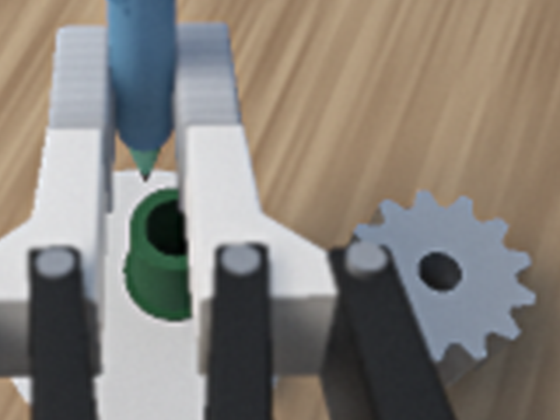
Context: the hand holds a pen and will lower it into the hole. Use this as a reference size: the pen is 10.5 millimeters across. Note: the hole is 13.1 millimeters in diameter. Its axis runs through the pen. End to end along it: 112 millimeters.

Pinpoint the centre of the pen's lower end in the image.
(145, 179)

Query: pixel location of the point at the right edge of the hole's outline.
(206, 228)

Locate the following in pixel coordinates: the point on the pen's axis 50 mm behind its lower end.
(142, 34)

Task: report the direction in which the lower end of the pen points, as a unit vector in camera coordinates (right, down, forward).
[0.07, 0.46, 0.89]

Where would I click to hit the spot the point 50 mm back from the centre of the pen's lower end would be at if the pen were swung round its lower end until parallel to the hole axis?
(142, 34)

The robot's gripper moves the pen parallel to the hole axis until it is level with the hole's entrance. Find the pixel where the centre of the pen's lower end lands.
(146, 200)

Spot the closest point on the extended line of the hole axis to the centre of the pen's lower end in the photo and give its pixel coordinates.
(176, 207)

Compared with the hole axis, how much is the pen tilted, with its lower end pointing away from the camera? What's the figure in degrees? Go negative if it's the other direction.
0

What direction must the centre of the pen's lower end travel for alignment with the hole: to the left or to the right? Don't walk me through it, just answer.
right

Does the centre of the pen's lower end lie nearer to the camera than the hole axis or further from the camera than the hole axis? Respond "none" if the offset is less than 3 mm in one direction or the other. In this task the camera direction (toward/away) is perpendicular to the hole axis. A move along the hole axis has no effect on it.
further

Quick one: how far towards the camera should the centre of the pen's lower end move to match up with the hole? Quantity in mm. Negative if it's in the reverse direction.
6
